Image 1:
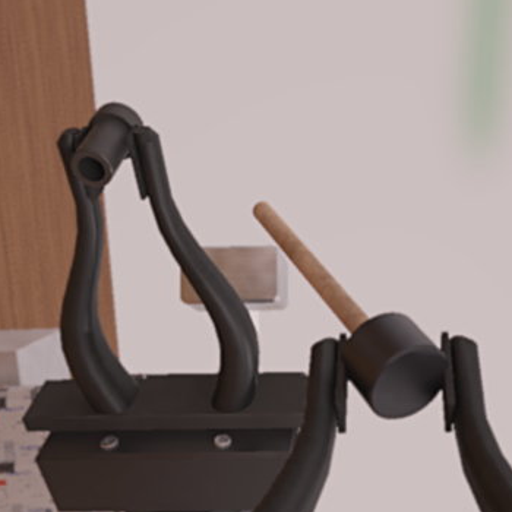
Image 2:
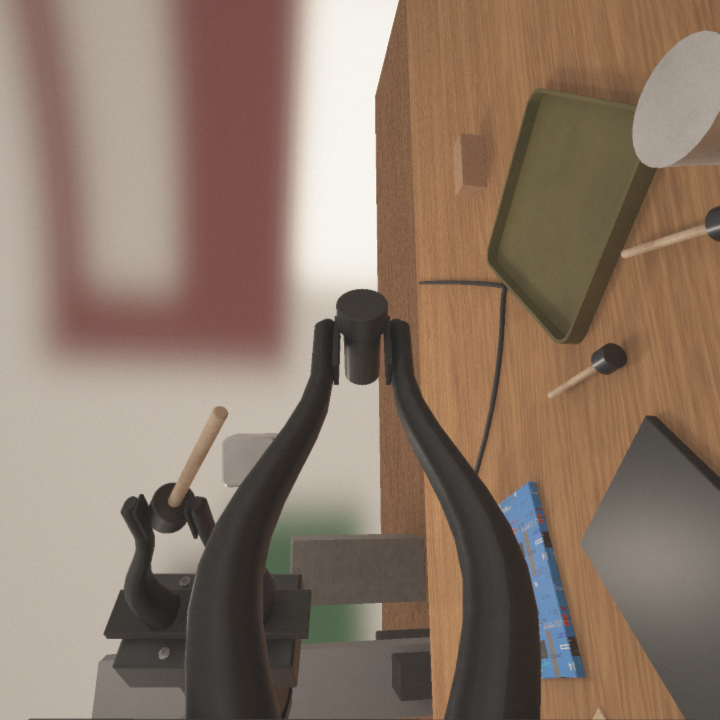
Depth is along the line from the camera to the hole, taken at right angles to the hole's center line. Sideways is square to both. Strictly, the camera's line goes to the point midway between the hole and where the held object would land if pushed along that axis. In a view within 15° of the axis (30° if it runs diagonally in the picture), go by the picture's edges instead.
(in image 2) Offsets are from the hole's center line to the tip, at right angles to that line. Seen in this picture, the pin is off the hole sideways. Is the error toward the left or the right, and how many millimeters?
Toward the left, 39.6 mm

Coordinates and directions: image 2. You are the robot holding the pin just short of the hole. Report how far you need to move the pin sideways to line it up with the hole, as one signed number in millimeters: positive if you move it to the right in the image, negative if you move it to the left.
+39.6 mm

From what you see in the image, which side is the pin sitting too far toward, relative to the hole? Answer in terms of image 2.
The left

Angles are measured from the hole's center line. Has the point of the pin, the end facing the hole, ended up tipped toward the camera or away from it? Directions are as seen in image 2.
Toward the camera

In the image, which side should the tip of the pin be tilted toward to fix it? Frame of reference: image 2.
Left
